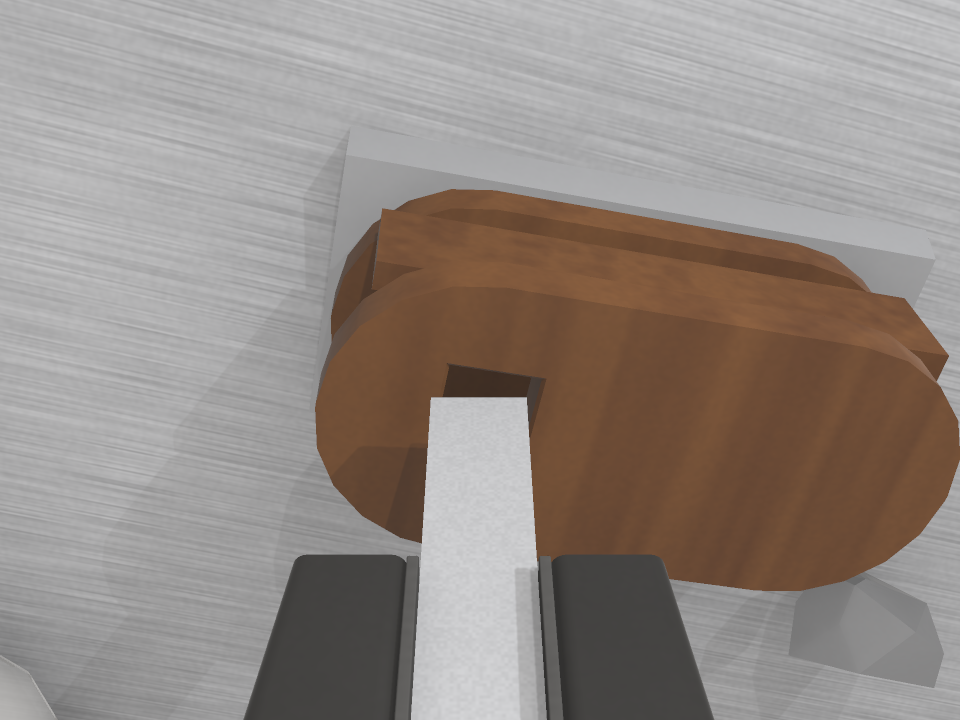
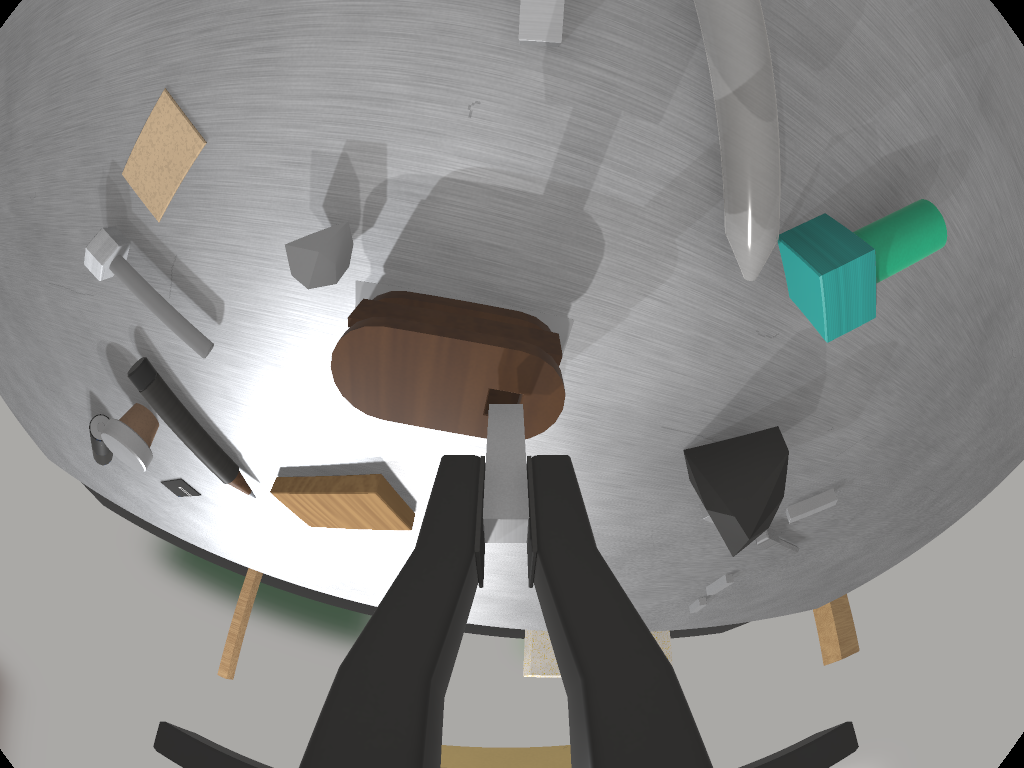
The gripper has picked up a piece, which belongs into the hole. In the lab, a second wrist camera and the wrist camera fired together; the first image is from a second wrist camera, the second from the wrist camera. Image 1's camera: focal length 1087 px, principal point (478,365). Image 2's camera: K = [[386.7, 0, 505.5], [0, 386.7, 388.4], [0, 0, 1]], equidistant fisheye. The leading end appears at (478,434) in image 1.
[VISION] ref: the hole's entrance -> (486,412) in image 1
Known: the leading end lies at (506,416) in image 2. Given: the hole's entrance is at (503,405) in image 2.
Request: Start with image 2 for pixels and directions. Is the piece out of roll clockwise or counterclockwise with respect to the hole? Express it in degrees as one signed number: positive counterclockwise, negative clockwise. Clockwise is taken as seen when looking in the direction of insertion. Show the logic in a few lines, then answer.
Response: Across its leading end, its midline runs from (489,416) to (522,416)
Matched to the hole, that would run from (489,414) to (522,419)
So it's rolled about 11° counterclockwise
Answer: 11
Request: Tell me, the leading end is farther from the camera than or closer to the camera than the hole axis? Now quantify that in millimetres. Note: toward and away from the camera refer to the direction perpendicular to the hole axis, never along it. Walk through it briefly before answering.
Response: Image 2: leading end at (506,416), hole at (503,405)
Image 1: leading end at (478,434), hole at (486,412)
Let g be the gap along the axis, d the offset away from image 2's camera, and s the offset to the right in image 2
s ≈ 0.9 mm
In image 2 it looks 3.0 mm out along the axis: 0.63 g + 0.78 d - 0.01 s = 3.0
In image 1 it looks 1.9 mm out along the axis: 0.56 g - 0.82 d - 0.08 s = 1.9
Solving: g = 4.2 mm, d = 0.5 mm
Answer: farther, 0.5 mm
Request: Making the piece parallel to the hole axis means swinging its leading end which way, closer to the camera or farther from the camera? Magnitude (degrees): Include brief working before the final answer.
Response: If it were straight, the piece would be seen about 41° from end-on
It's seen about 38° from end-on
Its back end leans 41 - 38 = 3° closer to the camera, so its leading end points farther from the camera
Answer: closer, 3°
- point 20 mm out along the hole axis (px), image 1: (495,554)
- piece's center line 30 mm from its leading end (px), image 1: (478,703)
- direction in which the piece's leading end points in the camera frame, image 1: [0.00, -0.56, 0.83]
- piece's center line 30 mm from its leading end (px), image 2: (506,508)
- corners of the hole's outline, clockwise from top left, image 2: (489,389), (522,395), (515,419), (484,414)
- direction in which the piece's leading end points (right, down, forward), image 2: [0.00, -0.56, 0.83]
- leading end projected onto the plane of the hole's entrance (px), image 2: (506,406)
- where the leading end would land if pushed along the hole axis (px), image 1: (477,408)
